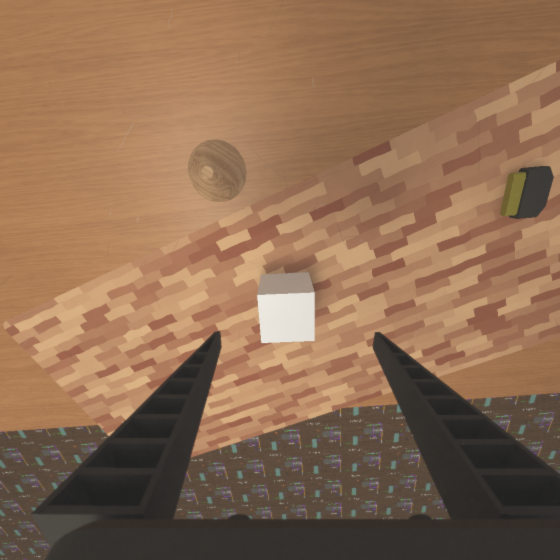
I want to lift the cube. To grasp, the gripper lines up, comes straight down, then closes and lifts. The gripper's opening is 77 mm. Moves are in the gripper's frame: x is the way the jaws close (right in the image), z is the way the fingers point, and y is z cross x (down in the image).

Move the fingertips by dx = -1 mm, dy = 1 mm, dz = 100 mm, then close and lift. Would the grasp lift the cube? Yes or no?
No

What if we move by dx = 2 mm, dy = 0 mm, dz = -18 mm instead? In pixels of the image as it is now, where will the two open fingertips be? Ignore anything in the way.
[217, 362] and [391, 363]

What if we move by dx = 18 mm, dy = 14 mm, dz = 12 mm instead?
[258, 347] and [394, 348]

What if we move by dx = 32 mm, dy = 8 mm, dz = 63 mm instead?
[282, 298] and [386, 299]

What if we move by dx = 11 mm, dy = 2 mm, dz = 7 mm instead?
[245, 334] and [389, 335]

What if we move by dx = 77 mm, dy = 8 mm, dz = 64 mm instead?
[344, 298] and [448, 299]

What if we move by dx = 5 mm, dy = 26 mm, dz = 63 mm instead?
[247, 319] and [348, 320]

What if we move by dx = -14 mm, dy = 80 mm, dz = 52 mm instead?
[224, 386] and [320, 386]
